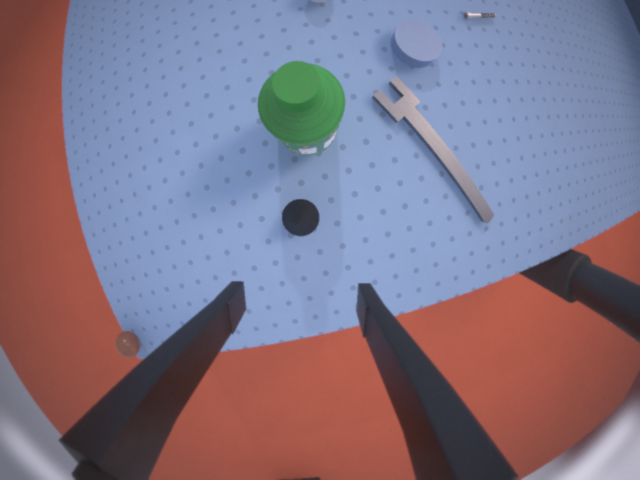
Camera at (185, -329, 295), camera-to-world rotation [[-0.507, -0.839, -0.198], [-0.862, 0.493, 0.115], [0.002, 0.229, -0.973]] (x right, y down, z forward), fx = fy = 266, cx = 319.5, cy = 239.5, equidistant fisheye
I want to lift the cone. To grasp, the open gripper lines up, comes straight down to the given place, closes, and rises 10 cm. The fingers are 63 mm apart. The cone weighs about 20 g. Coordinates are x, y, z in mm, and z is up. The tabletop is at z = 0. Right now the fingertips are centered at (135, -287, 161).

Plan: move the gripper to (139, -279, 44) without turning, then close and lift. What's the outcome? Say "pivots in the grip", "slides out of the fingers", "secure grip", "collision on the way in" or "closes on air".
closes on air
